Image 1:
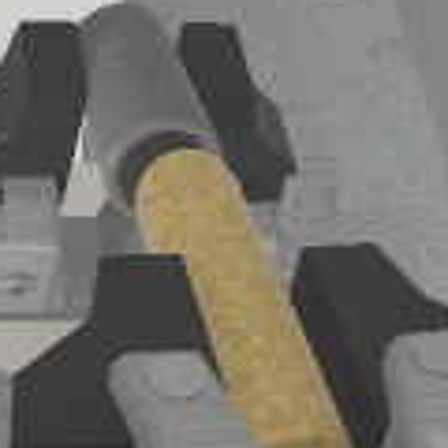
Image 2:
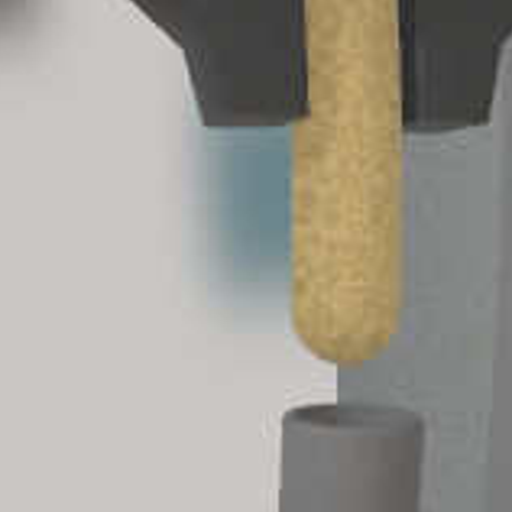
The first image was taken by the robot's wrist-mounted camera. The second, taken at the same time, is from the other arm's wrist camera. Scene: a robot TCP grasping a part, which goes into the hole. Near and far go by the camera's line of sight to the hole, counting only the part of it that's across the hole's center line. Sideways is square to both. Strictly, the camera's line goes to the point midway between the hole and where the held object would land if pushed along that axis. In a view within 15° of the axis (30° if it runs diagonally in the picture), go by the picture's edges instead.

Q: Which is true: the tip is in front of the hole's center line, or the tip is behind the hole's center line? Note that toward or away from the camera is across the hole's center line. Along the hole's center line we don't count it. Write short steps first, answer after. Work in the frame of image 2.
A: Image 2: tip at (344,364), hole at (353,415)
Image 1: tip at (176,173), hole at (165,173)
Let g be the gap along the axis, d the offset away from image 2's camera, and s the offset to the right in image 2
s ≈ -1.1 mm
In image 2 it looks 4.9 mm out along the axis: 0.98 g + 0.19 d = 4.9
In image 1 it looks 0.4 mm out along the axis: 0.59 g - 0.59 d + 0.56 s = 0.4
Solving: g = 4.5 mm, d = 2.7 mm
Answer: Behind

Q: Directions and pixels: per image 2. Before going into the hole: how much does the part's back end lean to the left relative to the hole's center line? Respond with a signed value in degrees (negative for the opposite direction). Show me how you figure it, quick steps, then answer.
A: Tip at (344,364)
30 mm back along its center line: (344,52)
If it were straight, that would be at (343,52)
The difference has a component of 1.0 px to the right
At about 10.27 px/mm, that's 1.0 / 10.27 = 0.1 mm
Its back end leans asin(0.1 / 30) = 0° that way
Answer: 0
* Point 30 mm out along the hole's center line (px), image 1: (230,355)
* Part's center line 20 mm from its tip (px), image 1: (221,292)
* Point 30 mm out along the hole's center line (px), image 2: (356,94)
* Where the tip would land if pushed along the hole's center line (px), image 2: (342,409)
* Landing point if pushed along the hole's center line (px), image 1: (167,151)

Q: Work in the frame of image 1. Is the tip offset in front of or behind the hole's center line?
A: In front

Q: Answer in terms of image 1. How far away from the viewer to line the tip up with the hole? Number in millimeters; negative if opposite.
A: 2.8
